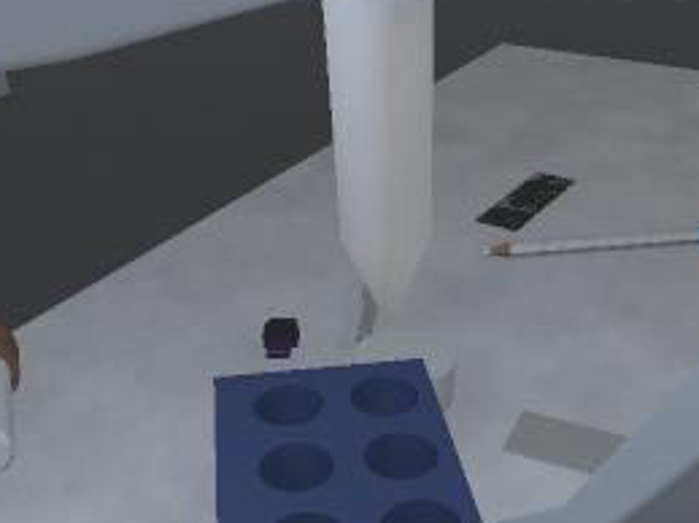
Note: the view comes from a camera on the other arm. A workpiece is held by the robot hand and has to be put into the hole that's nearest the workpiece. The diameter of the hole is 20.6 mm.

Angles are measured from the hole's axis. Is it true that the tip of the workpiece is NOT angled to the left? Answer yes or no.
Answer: yes
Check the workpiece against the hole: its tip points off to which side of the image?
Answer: Right
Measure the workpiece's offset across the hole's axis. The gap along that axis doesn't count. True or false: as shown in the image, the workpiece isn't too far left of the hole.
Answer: False
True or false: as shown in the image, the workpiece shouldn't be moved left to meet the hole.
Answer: True
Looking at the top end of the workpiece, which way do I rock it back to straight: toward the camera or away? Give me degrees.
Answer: Away from the camera, 2.3°
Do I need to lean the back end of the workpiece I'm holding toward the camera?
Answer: No.
